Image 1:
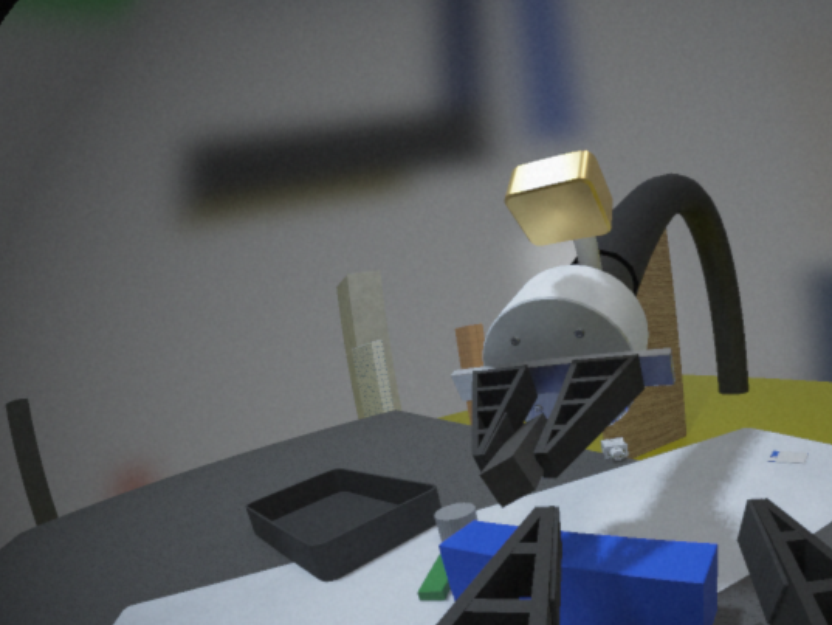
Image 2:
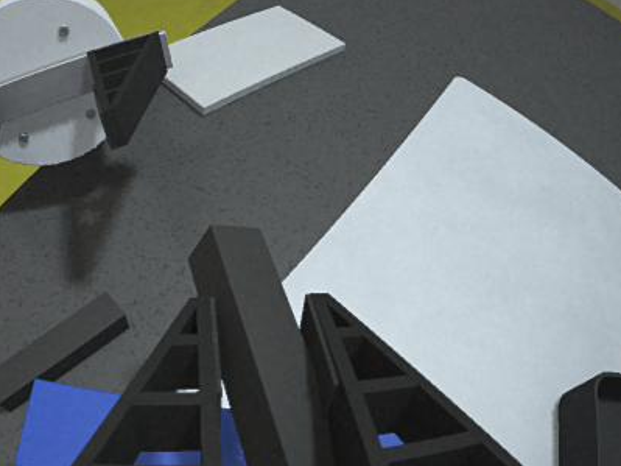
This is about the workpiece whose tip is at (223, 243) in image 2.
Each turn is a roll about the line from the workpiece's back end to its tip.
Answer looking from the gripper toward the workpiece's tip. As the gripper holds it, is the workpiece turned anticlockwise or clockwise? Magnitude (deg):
24 degrees clockwise

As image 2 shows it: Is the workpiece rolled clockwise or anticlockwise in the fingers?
Clockwise
